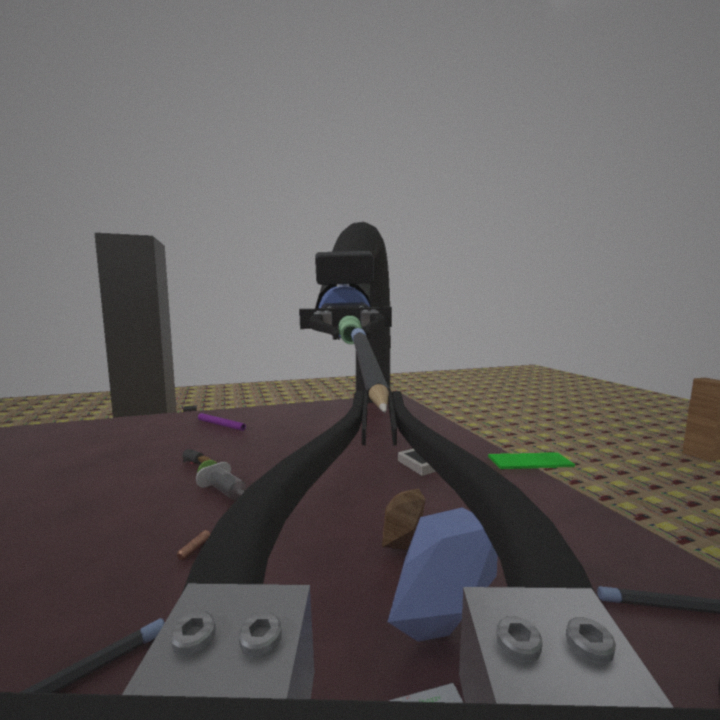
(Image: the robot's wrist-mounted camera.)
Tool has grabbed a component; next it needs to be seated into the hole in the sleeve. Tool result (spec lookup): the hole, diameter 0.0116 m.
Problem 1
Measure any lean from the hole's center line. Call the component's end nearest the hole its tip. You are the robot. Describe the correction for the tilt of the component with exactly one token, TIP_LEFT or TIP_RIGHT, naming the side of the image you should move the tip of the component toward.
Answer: TIP_RIGHT

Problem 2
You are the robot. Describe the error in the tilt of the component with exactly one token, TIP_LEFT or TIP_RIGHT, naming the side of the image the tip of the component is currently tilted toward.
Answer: TIP_LEFT

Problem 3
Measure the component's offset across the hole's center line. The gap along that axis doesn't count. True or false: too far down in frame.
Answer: False

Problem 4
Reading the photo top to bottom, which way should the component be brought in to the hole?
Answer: Toward the bottom

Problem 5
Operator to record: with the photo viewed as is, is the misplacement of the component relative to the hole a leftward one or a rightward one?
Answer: Rightward

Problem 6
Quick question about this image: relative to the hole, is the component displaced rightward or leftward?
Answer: It's displaced rightward.

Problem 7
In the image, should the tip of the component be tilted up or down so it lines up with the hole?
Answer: down

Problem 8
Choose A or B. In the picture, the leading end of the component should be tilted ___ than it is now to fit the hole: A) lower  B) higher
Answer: A
